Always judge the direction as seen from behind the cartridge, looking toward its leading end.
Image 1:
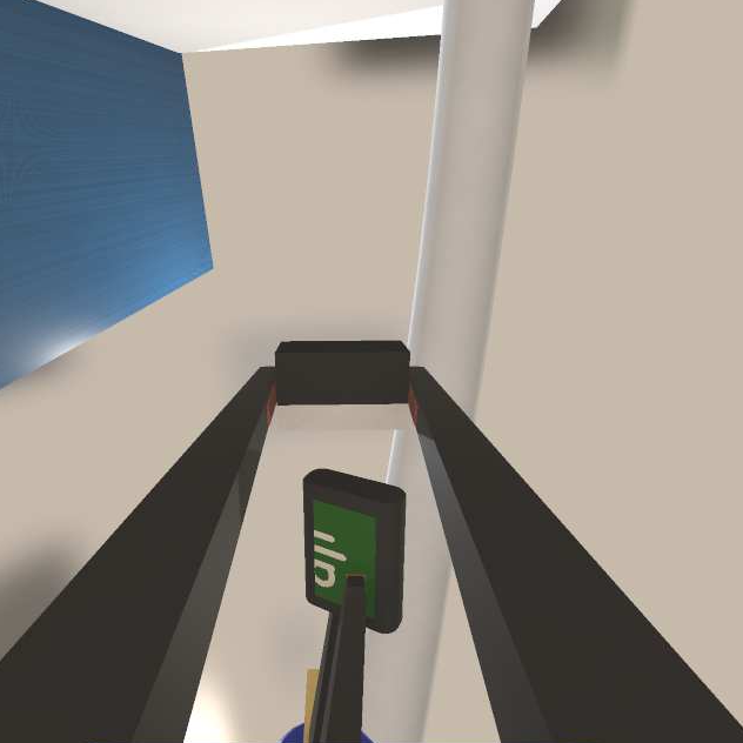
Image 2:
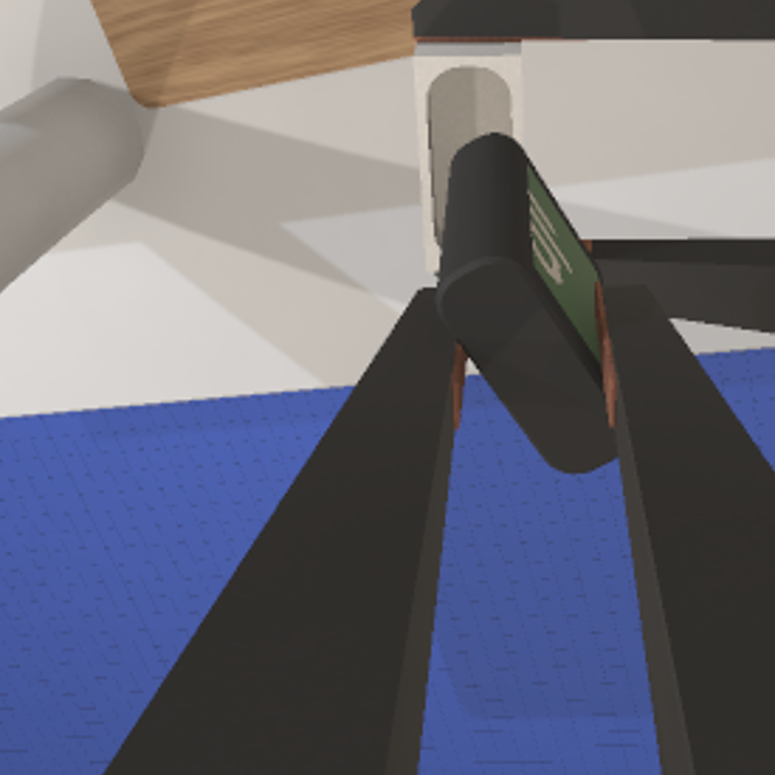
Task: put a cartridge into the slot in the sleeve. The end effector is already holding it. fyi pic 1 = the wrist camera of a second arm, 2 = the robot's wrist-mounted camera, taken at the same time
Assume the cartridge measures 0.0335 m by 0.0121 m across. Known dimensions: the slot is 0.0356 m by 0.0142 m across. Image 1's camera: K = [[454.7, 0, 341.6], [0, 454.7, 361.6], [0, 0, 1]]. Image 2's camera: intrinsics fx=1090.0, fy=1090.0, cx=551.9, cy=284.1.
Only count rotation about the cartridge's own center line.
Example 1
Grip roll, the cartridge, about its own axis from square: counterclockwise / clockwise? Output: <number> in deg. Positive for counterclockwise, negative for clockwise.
30

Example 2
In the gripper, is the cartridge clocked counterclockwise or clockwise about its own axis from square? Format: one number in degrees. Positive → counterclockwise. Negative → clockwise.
30
